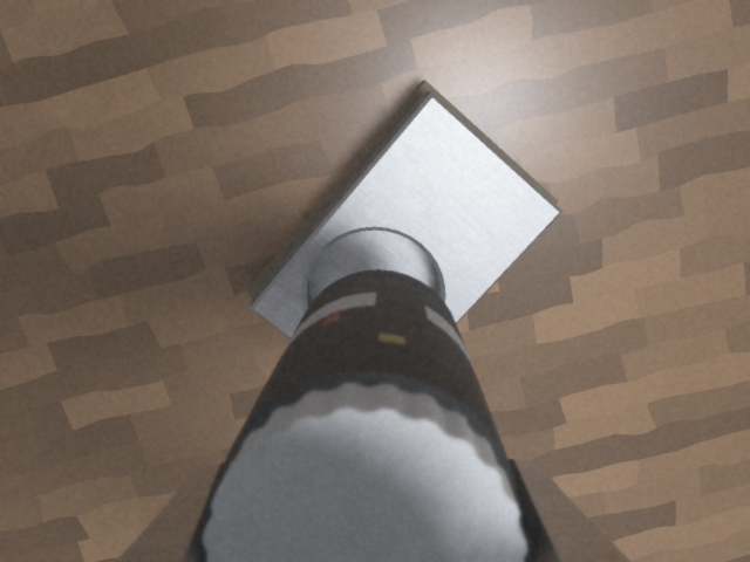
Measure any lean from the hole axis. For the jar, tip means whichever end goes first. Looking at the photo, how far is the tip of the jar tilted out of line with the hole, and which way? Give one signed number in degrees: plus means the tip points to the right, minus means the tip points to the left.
2°
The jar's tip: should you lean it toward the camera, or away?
toward
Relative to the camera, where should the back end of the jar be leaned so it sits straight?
Away from the camera
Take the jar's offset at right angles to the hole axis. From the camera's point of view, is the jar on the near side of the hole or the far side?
The near side.
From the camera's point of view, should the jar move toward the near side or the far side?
Toward the far side.
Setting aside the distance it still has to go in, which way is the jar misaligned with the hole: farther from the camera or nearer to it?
Nearer
